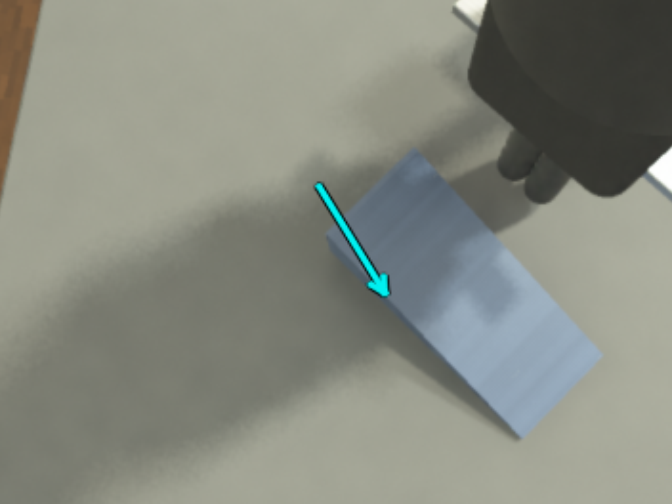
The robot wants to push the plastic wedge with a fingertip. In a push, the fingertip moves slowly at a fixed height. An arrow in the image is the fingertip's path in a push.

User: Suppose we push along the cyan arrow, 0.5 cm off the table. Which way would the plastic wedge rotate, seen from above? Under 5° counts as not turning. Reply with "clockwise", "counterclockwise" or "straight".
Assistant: counterclockwise
